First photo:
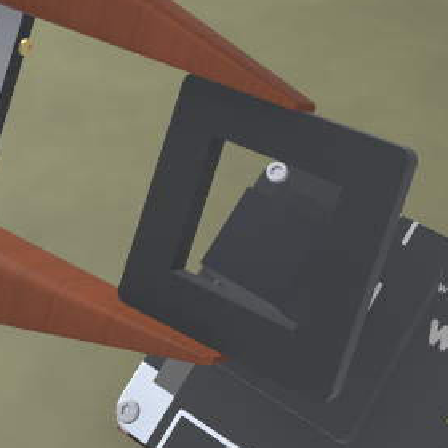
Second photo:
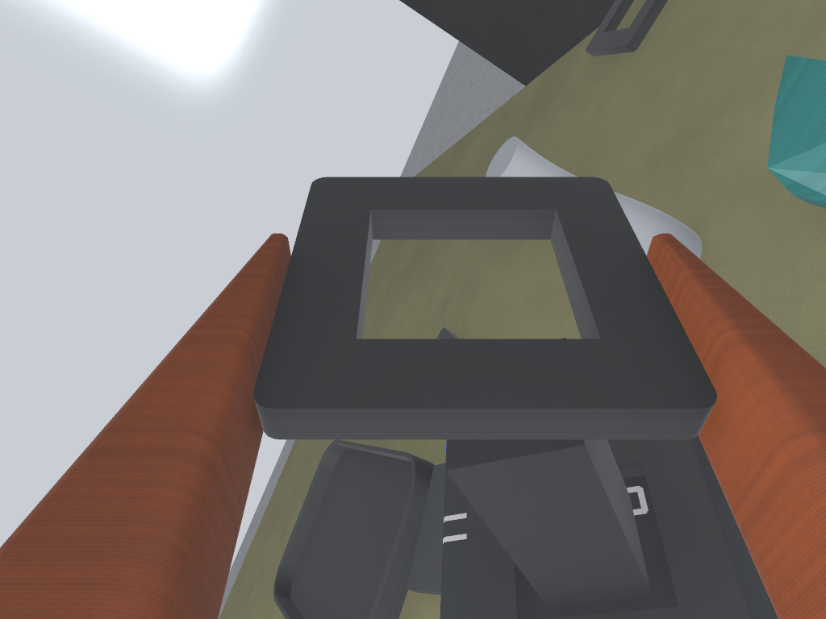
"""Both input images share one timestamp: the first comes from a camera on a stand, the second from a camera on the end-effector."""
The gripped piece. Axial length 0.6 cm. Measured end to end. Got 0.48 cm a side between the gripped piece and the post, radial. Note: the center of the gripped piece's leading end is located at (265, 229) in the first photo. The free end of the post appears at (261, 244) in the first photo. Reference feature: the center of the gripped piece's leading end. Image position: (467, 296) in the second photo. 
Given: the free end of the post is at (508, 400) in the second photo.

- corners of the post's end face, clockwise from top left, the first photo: (248, 186), (324, 225), (275, 306), (199, 262)
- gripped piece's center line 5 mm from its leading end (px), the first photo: (255, 230)
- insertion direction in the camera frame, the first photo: [0.31, 0.45, 0.84]
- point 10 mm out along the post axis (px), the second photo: (488, 363)
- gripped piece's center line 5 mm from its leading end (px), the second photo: (469, 271)
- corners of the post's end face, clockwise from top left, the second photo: (449, 366), (566, 337), (584, 444), (445, 470)
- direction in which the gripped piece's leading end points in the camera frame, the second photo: [0.00, 0.76, 0.65]
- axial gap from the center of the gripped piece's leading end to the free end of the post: 18 mm
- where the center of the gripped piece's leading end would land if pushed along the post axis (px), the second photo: (505, 369)
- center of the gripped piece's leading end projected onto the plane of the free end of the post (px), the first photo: (286, 256)

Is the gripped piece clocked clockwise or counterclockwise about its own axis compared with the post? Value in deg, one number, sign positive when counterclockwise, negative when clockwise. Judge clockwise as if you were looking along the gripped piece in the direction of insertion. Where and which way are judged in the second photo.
4.3

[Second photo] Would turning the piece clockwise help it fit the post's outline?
Yes.

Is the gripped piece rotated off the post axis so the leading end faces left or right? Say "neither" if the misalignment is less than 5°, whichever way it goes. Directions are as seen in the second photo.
left

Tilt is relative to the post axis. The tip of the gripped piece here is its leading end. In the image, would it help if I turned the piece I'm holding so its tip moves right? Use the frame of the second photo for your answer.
Yes

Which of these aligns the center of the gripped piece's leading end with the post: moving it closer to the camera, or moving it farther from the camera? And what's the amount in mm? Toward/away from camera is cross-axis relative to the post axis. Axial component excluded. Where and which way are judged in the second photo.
7 mm closer

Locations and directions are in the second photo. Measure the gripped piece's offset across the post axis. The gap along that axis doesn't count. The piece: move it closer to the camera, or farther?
Closer

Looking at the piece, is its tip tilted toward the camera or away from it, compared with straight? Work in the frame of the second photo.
away

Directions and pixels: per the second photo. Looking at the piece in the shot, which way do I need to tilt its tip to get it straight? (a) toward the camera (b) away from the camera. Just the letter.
a

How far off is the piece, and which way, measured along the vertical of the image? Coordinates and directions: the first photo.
4 mm toward the bottom

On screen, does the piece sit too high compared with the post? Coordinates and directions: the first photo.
No
